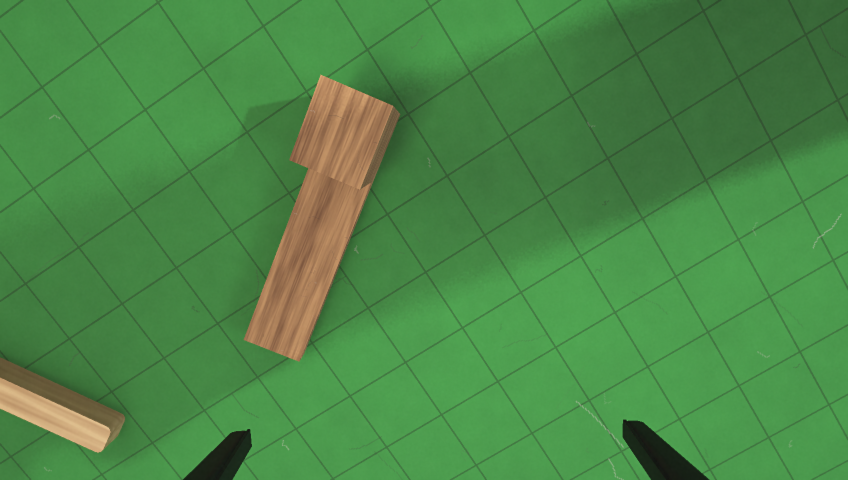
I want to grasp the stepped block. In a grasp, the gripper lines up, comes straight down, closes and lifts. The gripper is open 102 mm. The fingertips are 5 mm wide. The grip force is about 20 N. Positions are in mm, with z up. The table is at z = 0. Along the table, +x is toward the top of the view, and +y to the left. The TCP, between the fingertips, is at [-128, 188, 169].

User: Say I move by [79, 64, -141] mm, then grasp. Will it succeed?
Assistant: Yes.

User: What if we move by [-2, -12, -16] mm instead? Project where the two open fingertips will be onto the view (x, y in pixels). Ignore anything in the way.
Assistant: [306, 416] and [641, 407]

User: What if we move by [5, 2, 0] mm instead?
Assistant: [242, 419] and [615, 410]

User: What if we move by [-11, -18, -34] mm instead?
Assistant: [337, 413] and [636, 406]
